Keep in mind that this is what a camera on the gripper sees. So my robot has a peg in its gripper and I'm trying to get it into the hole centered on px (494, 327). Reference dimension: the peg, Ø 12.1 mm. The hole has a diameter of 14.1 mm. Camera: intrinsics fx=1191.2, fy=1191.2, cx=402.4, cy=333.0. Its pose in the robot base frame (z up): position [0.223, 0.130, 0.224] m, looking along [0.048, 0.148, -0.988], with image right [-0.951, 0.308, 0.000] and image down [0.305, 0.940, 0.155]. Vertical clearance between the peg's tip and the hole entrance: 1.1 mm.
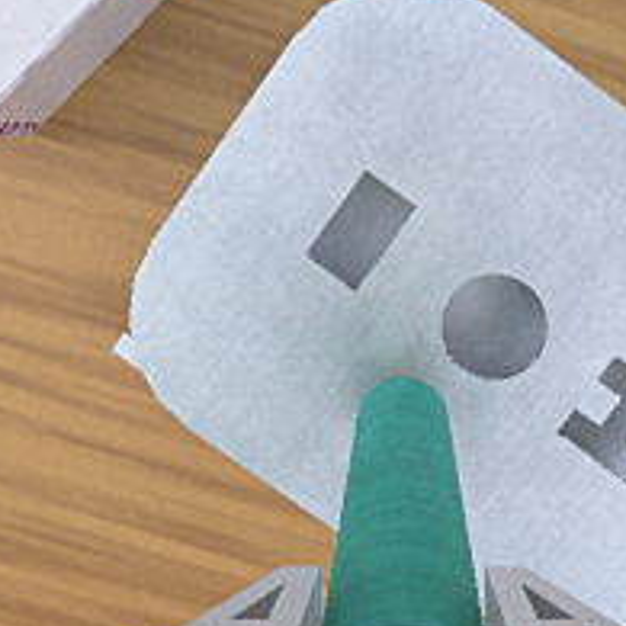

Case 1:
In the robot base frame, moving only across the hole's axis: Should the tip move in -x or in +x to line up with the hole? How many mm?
-x, 15.1 mm

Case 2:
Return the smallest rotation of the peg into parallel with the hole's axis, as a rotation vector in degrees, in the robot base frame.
[0, 0, 0]

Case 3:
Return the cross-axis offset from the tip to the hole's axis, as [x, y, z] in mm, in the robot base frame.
[-15.1, -8.0, 0.0]

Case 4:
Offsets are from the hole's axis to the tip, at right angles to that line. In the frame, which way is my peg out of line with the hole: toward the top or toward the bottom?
bottom

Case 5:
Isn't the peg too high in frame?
No

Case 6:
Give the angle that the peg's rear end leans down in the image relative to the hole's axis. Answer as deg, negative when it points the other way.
0

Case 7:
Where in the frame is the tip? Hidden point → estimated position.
(402, 421)

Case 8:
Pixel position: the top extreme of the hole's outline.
(495, 274)

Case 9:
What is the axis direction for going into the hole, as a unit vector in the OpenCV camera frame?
[0.00, -0.16, 0.99]

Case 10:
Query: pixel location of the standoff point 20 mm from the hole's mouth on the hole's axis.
(507, 354)

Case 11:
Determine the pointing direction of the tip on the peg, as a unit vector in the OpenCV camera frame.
[0.00, -0.16, 0.99]
